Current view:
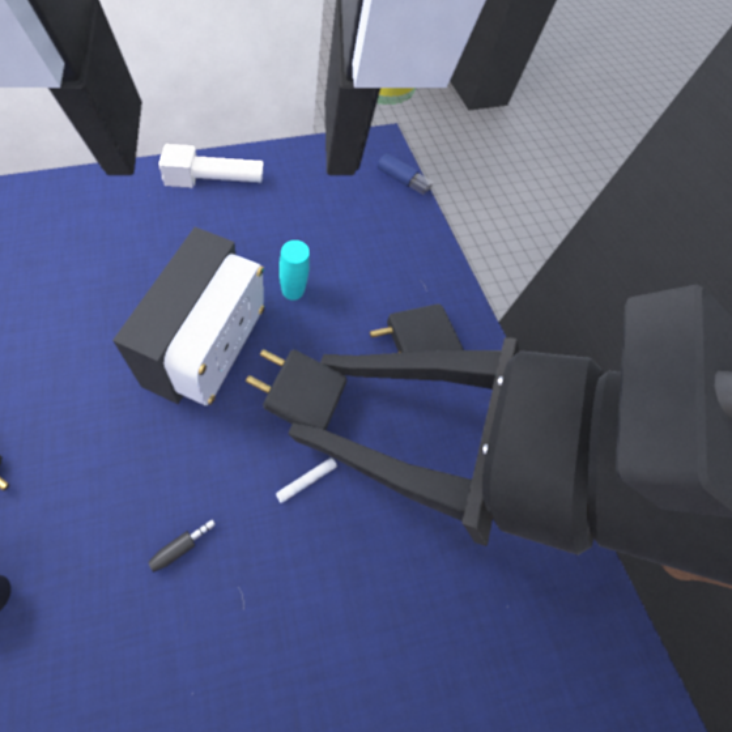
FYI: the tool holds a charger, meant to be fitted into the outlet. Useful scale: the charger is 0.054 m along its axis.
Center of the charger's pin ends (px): x=254, y=365
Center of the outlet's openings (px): x=234, y=334
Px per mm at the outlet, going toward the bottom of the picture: 1.7
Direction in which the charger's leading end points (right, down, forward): [-0.89, -0.45, 0.08]
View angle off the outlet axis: 75 degrees
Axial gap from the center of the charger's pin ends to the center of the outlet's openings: 16.9 mm
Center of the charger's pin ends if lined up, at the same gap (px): x=259, y=345
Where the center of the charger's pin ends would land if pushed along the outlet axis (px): x=229, y=354
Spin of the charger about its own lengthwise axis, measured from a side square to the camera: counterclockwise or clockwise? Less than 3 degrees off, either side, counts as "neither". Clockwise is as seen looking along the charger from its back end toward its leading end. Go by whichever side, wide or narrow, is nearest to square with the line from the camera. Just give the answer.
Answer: Clockwise
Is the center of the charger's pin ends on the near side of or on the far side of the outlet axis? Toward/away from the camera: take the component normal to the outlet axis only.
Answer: Far side
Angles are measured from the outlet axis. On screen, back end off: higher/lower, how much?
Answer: Lower, 4°
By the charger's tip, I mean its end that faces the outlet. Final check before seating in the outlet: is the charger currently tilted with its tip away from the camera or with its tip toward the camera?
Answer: It is tilted with its tip 8° toward the camera.
